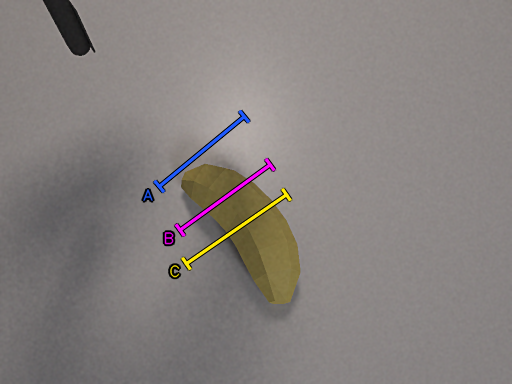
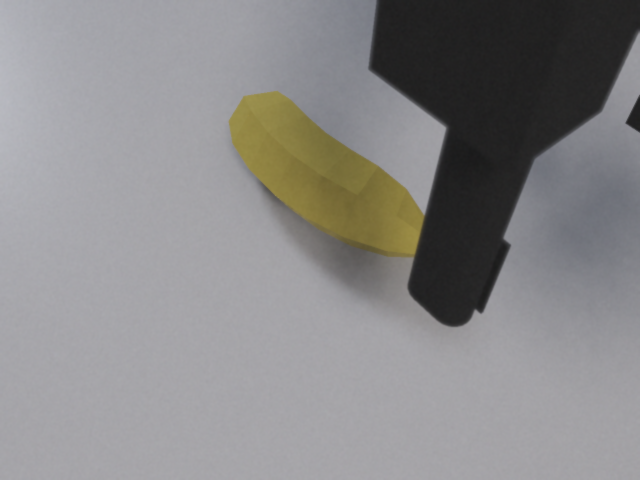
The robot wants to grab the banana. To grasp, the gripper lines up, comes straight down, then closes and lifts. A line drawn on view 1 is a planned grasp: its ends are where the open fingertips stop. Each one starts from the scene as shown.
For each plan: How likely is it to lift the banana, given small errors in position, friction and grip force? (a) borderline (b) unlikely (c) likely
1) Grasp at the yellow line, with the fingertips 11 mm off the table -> c
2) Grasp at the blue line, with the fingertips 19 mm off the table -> b
